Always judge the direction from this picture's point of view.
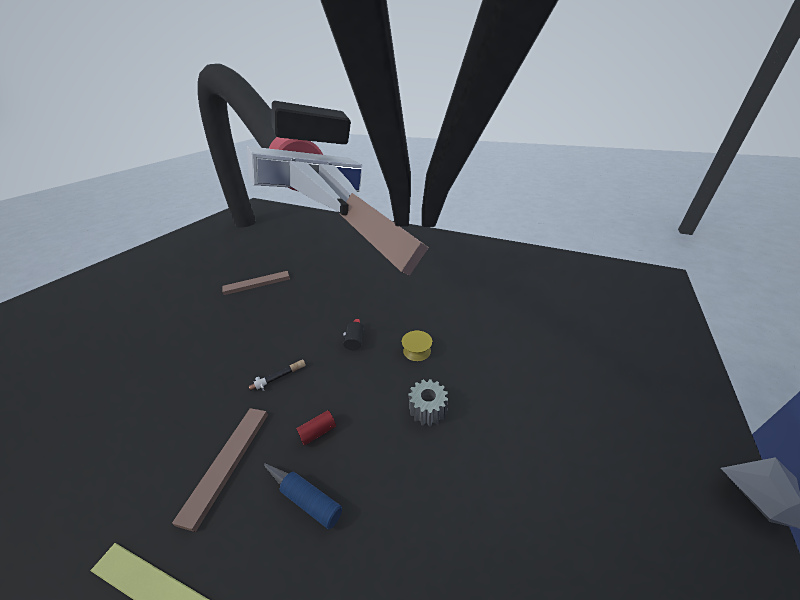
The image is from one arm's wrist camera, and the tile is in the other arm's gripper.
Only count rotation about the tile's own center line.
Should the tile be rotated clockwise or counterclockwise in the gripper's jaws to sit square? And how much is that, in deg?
28° counterclockwise
